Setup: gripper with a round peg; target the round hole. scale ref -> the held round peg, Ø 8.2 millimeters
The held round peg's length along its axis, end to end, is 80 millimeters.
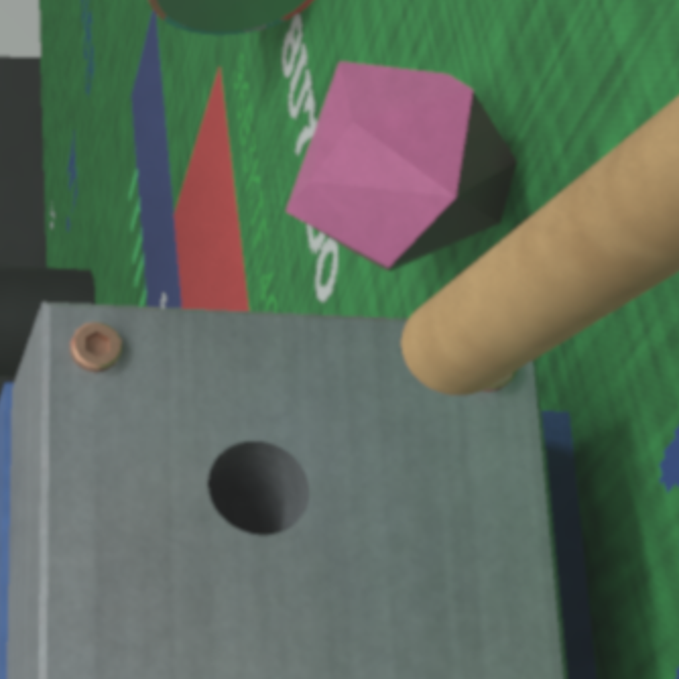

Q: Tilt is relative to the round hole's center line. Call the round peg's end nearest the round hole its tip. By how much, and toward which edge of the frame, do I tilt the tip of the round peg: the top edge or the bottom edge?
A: 5° toward the bottom edge

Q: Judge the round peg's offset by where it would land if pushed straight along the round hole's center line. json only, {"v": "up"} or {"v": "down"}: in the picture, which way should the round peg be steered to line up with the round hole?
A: {"v": "down"}

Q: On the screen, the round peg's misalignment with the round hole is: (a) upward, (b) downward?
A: (a) upward

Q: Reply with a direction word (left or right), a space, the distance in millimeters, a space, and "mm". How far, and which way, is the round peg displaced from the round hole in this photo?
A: right 6 mm

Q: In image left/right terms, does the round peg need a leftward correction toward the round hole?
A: Yes

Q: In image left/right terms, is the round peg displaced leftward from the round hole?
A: No
